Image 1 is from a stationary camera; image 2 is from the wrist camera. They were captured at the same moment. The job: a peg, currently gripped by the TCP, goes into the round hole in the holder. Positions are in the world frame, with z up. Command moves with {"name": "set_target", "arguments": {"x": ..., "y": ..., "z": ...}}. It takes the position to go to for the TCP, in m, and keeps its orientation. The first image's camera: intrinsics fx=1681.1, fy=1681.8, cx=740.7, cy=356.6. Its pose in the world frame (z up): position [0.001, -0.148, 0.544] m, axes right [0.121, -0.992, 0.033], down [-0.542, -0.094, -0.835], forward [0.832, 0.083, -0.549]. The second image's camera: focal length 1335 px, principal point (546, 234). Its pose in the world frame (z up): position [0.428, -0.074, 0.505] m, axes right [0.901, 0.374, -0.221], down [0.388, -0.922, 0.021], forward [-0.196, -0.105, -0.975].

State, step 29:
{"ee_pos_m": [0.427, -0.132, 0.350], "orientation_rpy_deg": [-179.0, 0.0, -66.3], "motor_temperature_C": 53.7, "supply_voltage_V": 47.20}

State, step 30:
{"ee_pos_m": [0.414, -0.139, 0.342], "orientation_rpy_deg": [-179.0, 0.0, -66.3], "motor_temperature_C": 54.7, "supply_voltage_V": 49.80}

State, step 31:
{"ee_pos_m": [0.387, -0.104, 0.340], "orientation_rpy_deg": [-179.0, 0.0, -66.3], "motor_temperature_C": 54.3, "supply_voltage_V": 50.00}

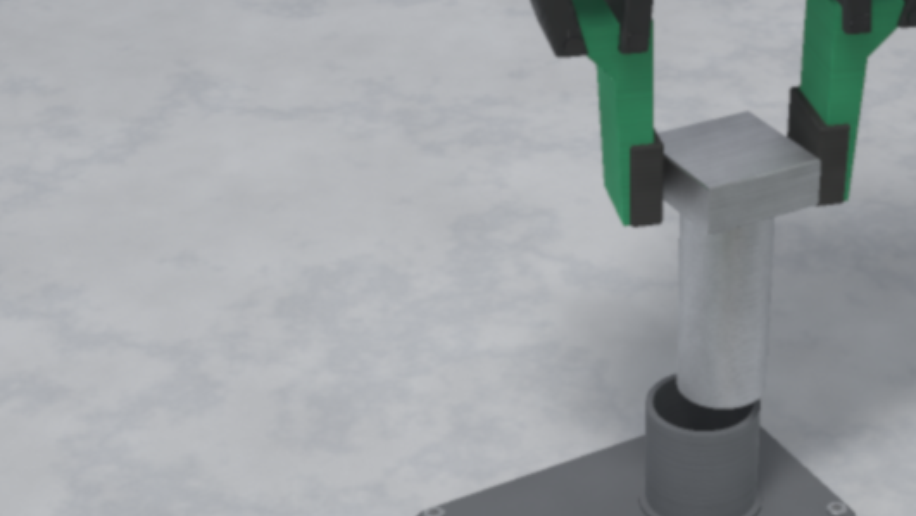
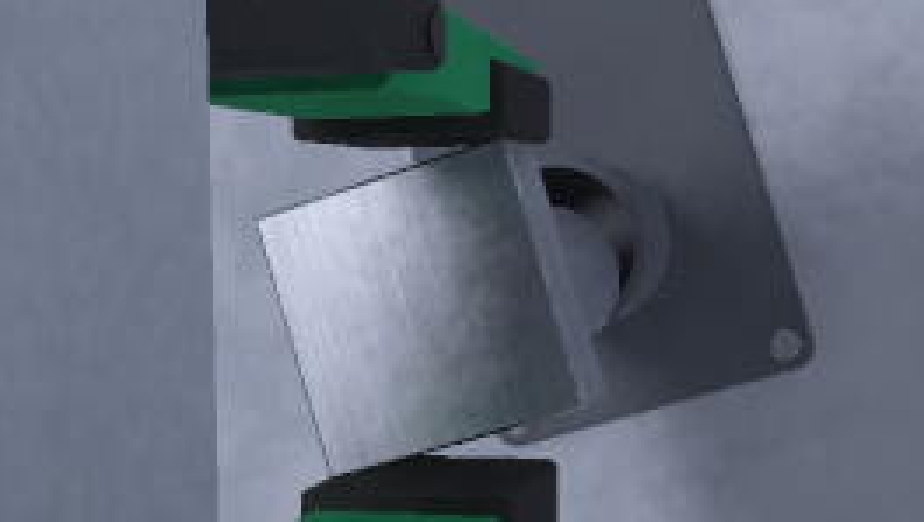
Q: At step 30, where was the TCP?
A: [0.414, -0.139, 0.342]
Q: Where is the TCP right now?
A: [0.387, -0.104, 0.340]
